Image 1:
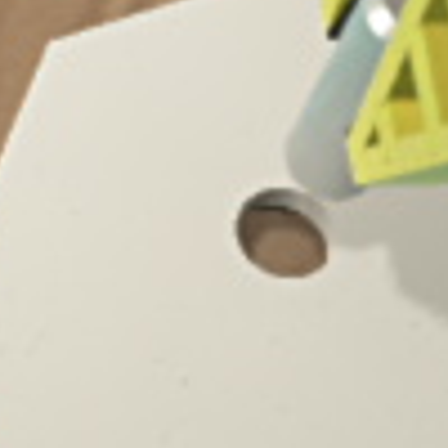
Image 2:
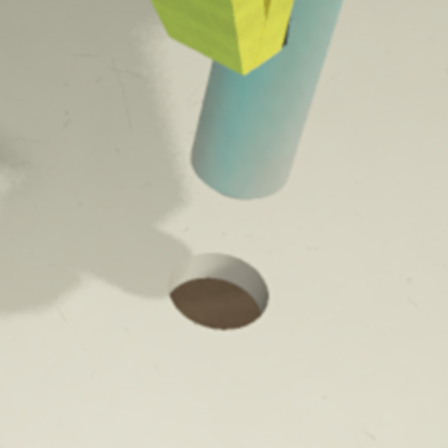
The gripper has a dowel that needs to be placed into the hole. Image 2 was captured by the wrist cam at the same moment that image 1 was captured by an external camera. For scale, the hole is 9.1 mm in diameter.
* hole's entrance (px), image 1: [285, 233]
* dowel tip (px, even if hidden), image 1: [327, 162]
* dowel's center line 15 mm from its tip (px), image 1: [366, 92]
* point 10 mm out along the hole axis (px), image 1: [309, 182]
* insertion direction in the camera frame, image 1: [-0.37, 0.40, 0.84]
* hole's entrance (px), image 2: [218, 290]
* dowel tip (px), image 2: [236, 174]
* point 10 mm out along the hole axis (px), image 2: [236, 213]
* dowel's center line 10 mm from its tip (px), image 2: [262, 79]
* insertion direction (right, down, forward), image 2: [-0.09, 0.65, 0.76]
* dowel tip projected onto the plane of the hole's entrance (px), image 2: [212, 285]
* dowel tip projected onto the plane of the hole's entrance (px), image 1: [294, 233]
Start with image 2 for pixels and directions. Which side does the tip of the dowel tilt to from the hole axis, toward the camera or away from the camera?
toward
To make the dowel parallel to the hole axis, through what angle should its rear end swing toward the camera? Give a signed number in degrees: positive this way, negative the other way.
3
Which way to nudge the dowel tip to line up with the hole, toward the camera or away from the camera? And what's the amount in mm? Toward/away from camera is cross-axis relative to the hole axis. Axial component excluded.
toward, 0.5 mm
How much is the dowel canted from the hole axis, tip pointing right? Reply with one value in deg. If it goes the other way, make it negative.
-2
